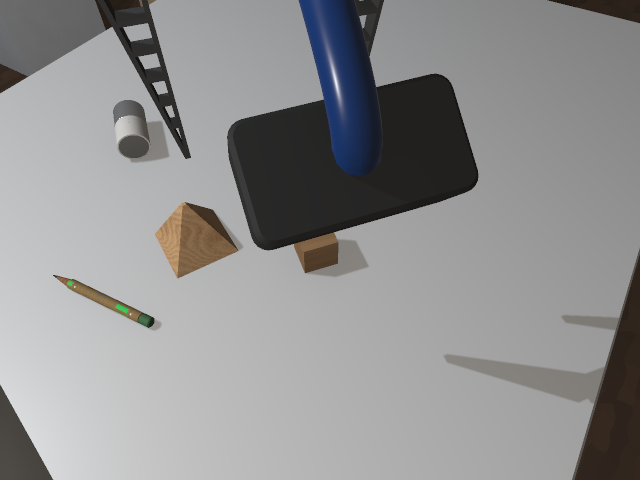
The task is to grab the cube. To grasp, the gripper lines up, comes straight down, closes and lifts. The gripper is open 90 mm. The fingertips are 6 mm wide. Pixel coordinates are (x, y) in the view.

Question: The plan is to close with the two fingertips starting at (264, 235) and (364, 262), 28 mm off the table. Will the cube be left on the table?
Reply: Yes
